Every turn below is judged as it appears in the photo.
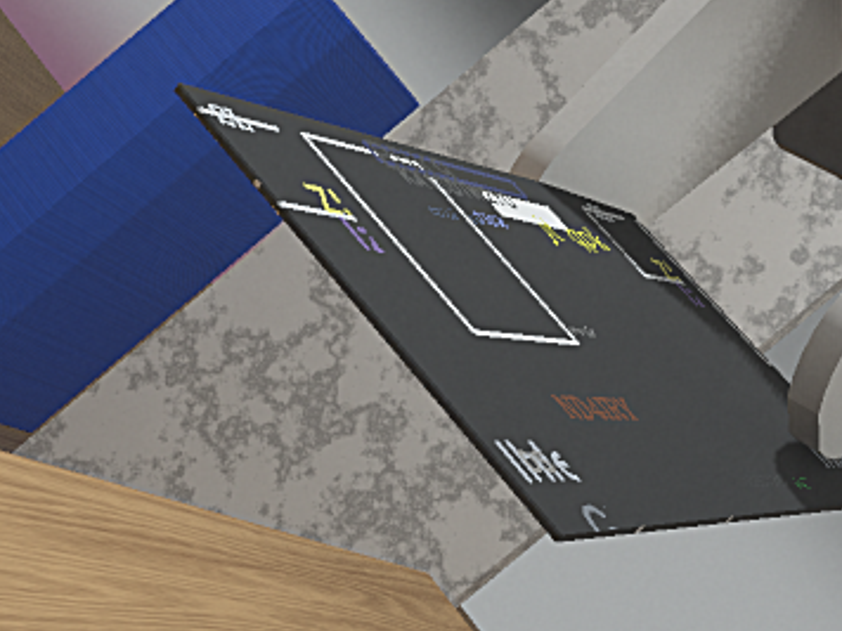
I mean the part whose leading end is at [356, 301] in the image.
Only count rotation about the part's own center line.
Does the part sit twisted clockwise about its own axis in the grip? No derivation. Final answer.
yes
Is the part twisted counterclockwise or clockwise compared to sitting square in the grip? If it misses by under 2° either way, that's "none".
clockwise
